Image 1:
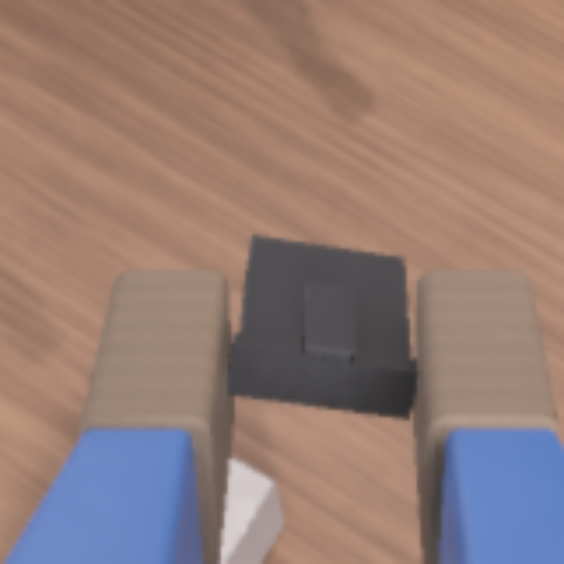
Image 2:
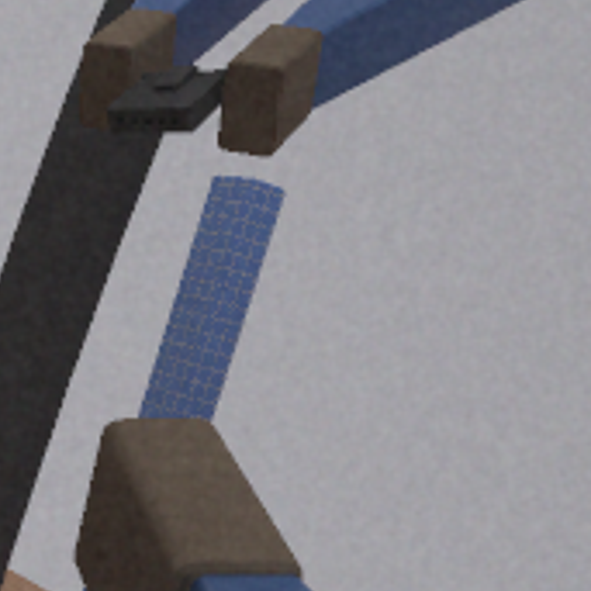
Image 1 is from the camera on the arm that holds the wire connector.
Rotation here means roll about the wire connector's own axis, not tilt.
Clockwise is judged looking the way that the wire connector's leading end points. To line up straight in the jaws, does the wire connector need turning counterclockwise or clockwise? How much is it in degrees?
counterclockwise, 10 deg
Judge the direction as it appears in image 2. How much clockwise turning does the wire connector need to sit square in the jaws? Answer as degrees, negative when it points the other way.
10
